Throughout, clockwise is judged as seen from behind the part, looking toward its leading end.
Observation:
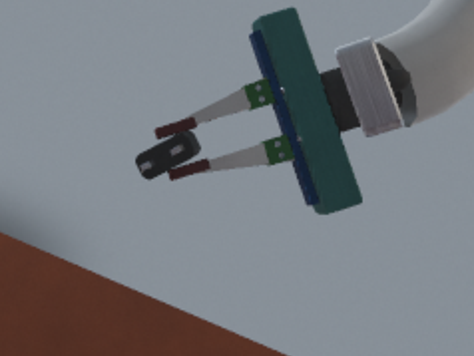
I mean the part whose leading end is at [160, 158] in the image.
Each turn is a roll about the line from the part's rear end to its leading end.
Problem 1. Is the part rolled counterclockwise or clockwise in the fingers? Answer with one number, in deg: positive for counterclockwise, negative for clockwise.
-10

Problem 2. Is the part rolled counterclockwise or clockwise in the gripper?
Clockwise
